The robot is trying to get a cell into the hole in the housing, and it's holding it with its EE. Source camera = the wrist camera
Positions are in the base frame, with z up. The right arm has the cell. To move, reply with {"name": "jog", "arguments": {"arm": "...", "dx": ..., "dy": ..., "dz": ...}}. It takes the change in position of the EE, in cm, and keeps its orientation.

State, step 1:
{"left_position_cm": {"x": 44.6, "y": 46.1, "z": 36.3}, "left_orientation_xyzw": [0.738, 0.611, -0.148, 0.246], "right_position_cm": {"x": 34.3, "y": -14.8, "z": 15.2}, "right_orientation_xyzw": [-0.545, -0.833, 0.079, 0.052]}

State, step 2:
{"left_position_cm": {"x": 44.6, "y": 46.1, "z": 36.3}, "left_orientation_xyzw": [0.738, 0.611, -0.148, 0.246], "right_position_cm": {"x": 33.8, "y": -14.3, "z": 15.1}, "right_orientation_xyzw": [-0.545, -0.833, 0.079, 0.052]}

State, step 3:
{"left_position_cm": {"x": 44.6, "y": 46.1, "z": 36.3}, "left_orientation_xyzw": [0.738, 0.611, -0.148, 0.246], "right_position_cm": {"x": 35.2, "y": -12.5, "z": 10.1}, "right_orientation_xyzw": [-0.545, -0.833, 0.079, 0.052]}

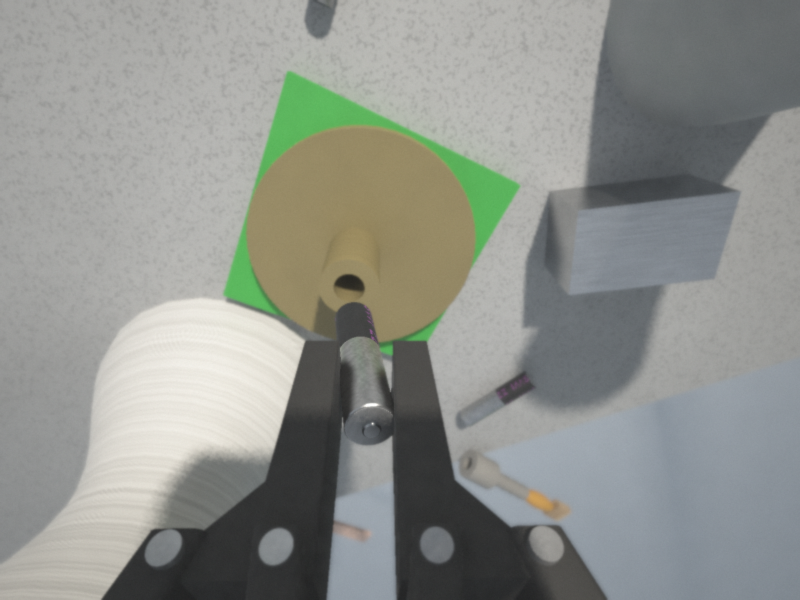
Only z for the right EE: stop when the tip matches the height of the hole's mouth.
{"name": "jog", "arguments": {"arm": "right", "dx": 0.0, "dy": 0.0, "dz": -3.0}}
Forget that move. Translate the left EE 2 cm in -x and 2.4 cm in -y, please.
{"name": "jog", "arguments": {"arm": "left", "dx": -2.0, "dy": -2.4, "dz": 0.0}}
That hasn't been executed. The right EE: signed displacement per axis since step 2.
{"x": 1.4, "y": 1.8, "z": -5.0}
